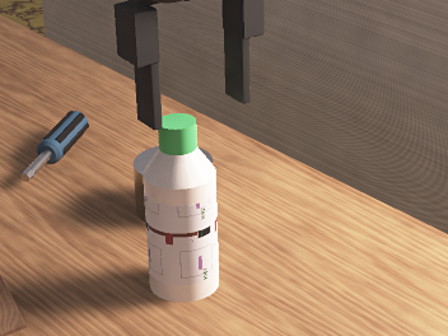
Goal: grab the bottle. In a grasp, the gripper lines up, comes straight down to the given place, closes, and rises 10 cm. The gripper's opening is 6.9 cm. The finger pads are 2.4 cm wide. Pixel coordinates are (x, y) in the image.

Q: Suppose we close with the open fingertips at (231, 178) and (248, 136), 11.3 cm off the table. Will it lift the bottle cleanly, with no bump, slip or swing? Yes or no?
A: No
